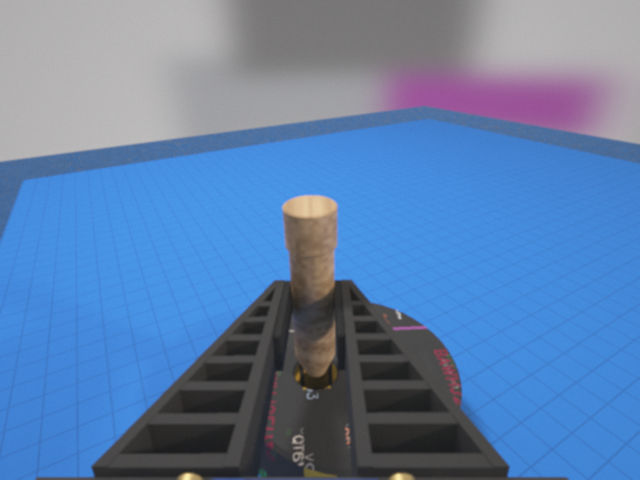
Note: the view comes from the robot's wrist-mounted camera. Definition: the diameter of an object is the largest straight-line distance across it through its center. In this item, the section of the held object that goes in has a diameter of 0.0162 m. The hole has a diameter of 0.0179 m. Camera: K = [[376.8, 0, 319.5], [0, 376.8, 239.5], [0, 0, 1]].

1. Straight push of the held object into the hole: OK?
Yes. It's lined up and straight, so guide it straight in.
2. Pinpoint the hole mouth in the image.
[315, 371]
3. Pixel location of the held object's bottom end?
[315, 369]
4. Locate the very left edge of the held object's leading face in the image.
[305, 369]
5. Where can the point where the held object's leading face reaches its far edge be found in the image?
[315, 361]
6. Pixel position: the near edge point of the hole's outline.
[316, 388]
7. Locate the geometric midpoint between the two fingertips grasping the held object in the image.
[313, 294]
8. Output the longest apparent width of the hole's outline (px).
42 px
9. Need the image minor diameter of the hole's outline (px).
33 px
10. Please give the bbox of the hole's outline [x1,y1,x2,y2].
[294, 355, 336, 388]
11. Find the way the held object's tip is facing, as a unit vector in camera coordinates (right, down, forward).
[0.02, 0.88, 0.48]
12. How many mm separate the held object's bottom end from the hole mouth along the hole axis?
1 mm
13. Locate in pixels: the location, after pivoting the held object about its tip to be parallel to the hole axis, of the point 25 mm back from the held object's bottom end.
[314, 323]
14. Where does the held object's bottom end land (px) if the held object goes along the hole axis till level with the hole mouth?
[315, 371]
